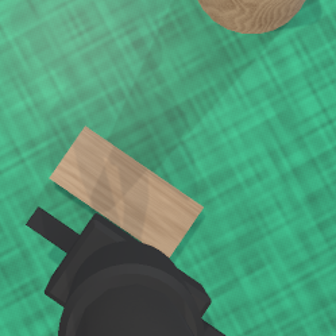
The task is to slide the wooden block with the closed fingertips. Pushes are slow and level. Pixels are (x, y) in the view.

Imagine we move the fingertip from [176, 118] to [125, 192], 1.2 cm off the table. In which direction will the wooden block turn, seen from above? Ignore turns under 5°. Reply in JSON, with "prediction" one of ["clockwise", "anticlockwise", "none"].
{"prediction": "none"}
